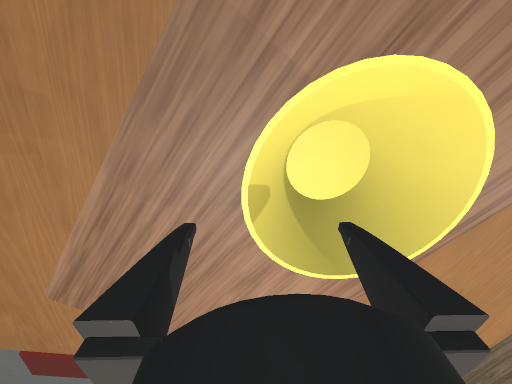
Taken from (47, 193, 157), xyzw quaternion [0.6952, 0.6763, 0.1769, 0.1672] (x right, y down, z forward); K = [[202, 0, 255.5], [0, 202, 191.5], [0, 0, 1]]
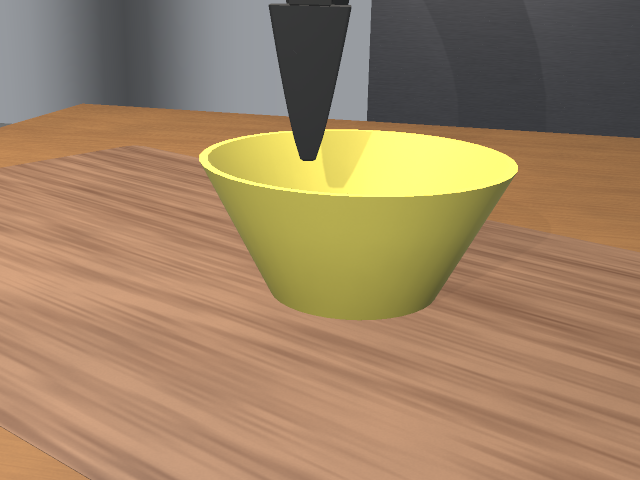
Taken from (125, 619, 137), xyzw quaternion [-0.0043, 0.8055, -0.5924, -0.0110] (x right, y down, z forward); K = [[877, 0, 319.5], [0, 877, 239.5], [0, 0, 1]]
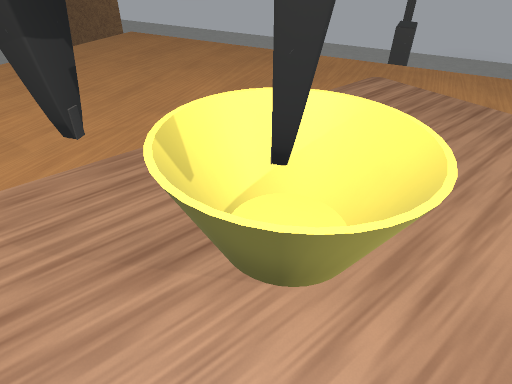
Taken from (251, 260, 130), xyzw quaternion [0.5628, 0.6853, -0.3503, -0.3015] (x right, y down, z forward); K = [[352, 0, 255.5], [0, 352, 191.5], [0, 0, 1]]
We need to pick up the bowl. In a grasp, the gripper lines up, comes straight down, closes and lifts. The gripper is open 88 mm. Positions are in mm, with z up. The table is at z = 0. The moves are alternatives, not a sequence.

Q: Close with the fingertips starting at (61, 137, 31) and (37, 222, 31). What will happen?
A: A finger hits the bowl on the way in.

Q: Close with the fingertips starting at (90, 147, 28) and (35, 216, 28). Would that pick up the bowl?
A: No
